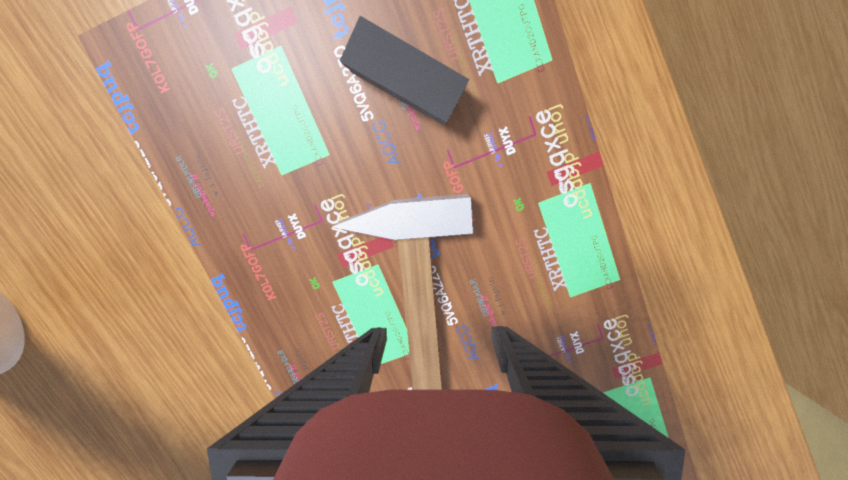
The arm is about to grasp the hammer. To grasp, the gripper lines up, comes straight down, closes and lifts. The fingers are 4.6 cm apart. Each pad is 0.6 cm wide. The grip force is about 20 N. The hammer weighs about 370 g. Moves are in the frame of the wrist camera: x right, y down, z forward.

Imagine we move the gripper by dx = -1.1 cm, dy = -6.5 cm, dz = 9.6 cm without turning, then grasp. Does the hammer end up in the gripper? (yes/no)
no
